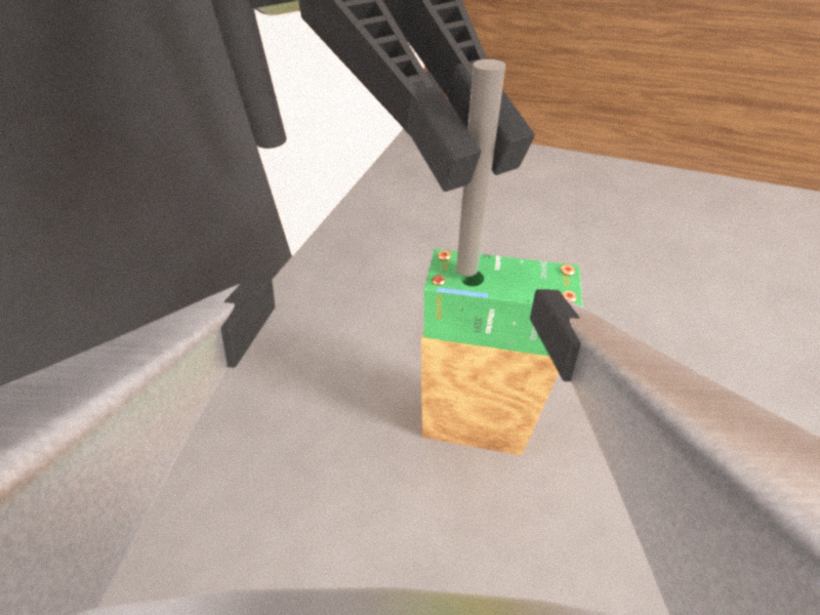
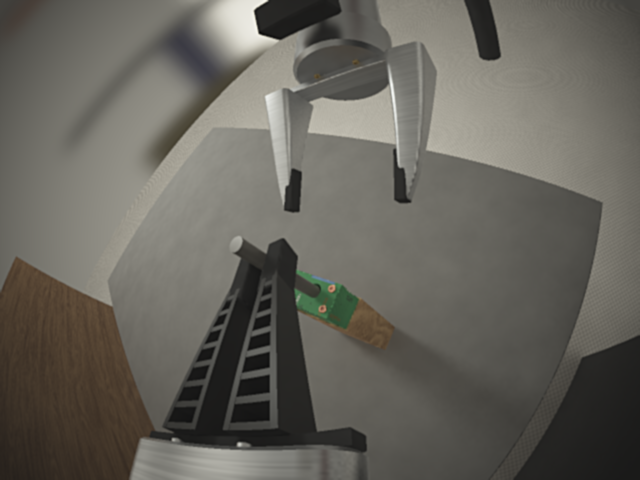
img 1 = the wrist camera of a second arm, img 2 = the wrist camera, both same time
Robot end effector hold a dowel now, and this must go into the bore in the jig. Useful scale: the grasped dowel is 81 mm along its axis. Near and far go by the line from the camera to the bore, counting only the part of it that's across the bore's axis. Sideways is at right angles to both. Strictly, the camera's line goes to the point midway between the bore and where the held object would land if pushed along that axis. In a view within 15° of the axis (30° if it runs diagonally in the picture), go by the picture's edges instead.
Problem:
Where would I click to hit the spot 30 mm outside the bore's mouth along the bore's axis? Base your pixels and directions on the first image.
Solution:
(478, 222)

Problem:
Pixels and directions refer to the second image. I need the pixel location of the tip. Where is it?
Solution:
(314, 291)

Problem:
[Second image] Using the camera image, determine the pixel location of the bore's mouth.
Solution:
(314, 289)

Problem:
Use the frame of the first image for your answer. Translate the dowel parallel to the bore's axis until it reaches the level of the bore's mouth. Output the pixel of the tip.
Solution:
(466, 274)

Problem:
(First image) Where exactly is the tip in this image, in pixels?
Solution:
(466, 268)

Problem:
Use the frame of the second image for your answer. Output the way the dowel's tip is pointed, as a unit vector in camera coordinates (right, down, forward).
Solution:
[0.49, 0.44, 0.76]

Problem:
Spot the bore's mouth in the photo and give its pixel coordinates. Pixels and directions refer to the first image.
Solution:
(471, 277)

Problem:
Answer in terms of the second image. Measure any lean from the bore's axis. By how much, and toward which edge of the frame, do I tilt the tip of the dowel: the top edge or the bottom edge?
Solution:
2° toward the bottom edge

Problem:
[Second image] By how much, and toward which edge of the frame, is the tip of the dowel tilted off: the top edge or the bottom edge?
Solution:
2° toward the top edge

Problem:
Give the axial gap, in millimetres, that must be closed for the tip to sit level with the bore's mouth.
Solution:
3.2 mm

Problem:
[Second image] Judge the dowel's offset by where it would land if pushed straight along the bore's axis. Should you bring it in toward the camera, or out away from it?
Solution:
Out away from it

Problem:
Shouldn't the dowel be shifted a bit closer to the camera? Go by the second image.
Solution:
No

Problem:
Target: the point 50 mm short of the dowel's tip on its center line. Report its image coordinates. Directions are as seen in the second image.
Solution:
(271, 266)

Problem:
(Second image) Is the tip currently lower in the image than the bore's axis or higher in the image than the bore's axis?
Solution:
Lower

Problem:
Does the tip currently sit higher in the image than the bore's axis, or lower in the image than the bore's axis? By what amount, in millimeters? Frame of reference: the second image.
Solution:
Lower, 1.4 mm

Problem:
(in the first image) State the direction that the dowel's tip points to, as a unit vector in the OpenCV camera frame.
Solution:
[0.02, 0.68, 0.73]

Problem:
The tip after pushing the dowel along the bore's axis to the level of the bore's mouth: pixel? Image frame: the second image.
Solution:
(316, 293)

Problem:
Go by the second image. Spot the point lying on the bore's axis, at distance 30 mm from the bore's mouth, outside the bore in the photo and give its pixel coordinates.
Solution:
(292, 274)

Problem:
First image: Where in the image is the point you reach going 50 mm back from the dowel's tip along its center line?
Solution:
(478, 161)

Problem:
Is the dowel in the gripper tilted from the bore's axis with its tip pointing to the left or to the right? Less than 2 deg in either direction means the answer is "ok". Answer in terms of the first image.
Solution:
ok

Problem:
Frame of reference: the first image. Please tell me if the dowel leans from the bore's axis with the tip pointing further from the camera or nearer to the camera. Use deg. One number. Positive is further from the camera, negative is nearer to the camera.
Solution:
-2

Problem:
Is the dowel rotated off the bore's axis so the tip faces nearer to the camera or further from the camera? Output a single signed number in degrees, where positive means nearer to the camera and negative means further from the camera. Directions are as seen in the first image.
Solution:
2
